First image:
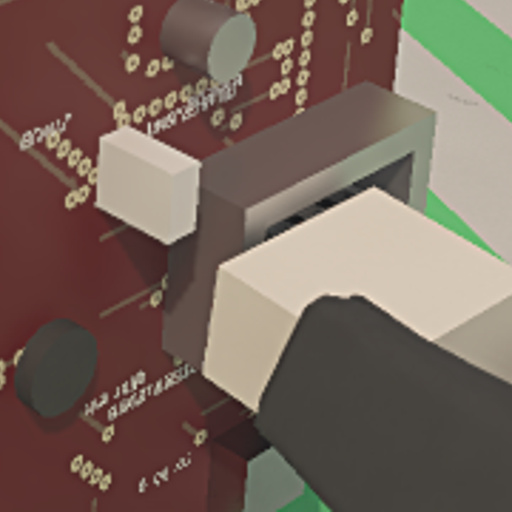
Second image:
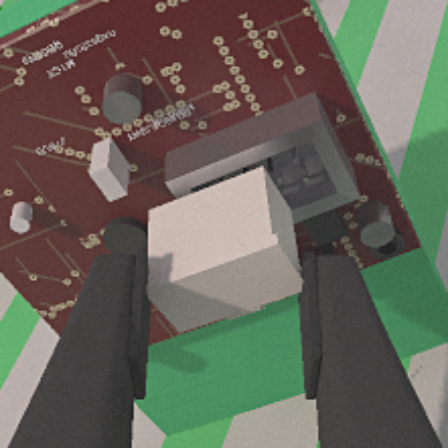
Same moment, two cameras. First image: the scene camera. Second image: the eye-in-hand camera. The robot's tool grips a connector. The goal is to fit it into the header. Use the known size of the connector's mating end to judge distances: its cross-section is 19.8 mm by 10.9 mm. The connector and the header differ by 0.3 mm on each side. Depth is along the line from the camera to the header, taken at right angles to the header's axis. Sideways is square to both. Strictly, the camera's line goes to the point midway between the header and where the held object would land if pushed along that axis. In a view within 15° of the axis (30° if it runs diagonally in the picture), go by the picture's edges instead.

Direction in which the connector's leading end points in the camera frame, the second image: [-0.11, -0.64, 0.76]
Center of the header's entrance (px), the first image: (336, 246)
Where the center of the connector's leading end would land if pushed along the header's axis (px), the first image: (280, 273)
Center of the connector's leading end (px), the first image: (287, 277)
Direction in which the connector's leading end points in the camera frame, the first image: [-0.63, -0.36, 0.69]

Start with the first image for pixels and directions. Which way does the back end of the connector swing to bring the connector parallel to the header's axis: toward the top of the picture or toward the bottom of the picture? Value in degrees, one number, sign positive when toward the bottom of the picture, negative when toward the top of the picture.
-4

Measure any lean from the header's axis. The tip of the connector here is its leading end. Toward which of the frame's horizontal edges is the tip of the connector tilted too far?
Toward the top edge
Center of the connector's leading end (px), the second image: (220, 209)
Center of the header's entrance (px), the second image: (264, 190)

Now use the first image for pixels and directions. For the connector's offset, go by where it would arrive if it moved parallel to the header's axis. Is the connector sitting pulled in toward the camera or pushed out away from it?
Pulled in toward the camera, 6.4 mm.

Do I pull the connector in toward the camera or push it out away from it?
Push it out away from the camera, 6.4 mm.
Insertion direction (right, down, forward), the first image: [-0.65, -0.28, 0.70]
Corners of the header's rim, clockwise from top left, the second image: (190, 188), (311, 140), (338, 192), (222, 237)
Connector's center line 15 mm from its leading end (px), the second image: (225, 281)

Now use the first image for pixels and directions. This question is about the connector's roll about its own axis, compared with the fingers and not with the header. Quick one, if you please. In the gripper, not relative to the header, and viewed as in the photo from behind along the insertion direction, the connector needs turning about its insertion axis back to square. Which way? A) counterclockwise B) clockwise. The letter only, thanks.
B

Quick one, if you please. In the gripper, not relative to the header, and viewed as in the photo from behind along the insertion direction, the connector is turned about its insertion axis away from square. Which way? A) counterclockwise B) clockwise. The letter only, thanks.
A
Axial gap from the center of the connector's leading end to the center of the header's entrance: 0.7 mm
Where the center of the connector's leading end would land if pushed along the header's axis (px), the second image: (219, 206)
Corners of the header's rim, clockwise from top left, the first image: (266, 228), (414, 150), (401, 263), (255, 347)

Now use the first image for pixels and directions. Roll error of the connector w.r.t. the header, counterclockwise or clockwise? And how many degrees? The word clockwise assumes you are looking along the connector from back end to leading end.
Counterclockwise, 1°
